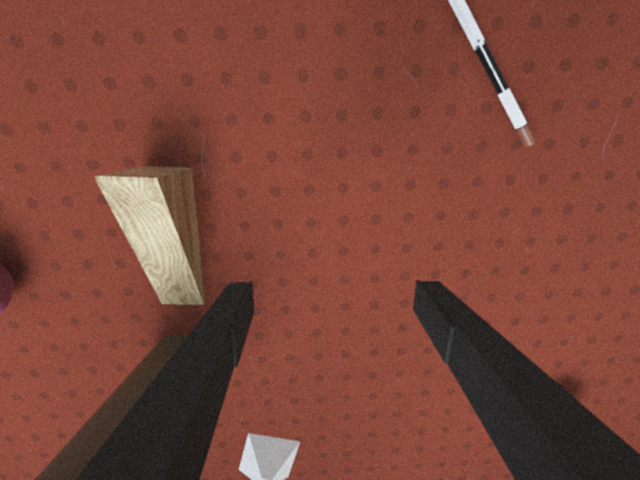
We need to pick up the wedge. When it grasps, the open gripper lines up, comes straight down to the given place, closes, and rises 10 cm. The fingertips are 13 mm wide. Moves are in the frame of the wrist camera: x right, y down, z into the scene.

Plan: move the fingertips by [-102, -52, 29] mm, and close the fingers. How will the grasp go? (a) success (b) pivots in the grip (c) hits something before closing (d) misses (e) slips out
d

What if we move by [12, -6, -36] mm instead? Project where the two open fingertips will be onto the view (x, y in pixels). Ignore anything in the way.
[269, 299] and [499, 297]
